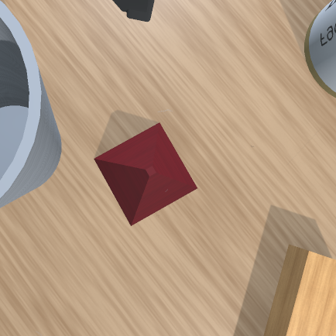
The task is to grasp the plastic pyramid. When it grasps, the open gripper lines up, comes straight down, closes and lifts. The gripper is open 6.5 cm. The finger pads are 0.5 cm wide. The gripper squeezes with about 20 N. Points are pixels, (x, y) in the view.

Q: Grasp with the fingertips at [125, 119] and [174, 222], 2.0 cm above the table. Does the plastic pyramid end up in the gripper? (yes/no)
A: no
